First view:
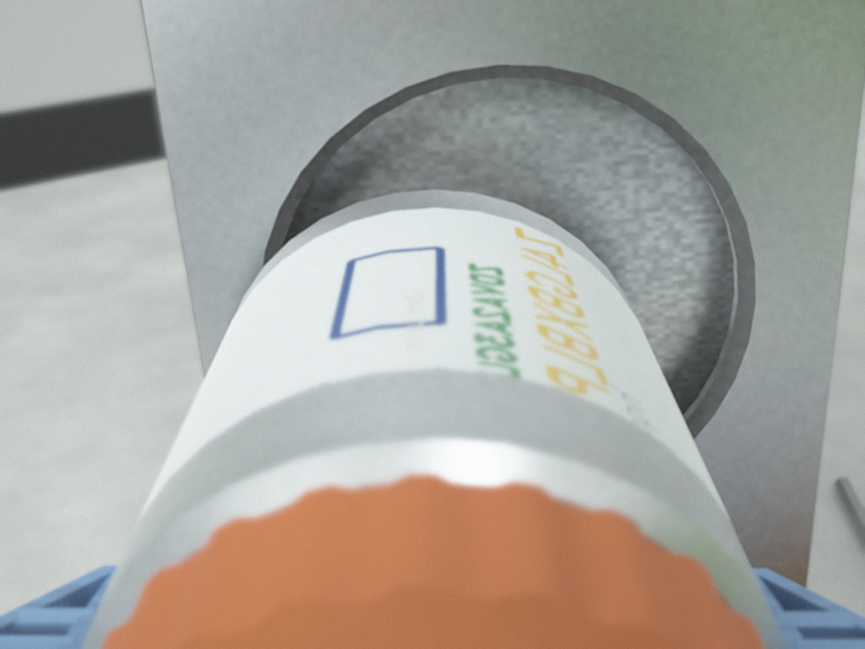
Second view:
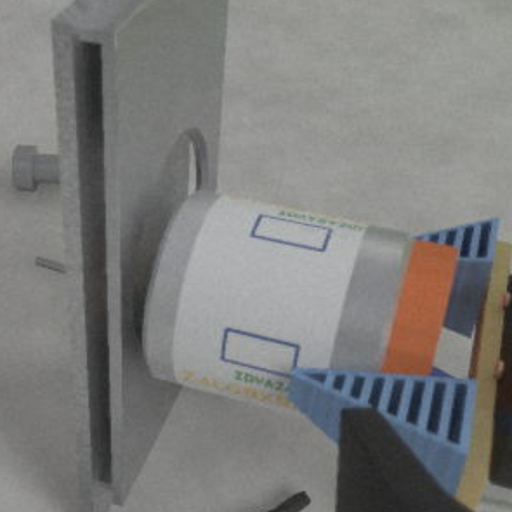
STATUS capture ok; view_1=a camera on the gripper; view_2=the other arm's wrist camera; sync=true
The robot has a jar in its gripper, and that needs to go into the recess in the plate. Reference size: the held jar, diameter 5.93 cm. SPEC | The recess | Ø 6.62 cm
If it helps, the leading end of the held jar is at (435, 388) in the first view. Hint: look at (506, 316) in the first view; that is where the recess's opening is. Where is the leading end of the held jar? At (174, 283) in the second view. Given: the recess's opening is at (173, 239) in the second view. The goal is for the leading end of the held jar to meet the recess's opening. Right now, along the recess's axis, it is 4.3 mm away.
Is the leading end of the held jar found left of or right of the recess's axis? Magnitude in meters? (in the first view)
0.0109 m left

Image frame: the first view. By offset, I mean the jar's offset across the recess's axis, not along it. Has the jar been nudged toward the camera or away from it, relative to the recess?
Away from it

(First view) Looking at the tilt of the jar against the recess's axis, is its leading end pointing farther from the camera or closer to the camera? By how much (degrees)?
0 degrees

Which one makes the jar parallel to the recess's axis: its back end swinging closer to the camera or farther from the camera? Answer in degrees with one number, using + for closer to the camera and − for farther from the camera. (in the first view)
0

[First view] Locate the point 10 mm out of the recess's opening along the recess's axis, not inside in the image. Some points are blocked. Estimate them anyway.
(511, 346)

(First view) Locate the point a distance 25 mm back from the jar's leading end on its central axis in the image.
(434, 485)

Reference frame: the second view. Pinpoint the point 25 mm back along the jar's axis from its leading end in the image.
(252, 301)

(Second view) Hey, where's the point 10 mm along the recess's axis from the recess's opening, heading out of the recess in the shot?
(203, 246)

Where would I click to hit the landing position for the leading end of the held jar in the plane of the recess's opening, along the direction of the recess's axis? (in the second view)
(161, 280)

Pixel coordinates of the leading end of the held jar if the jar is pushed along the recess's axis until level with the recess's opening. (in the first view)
(435, 374)
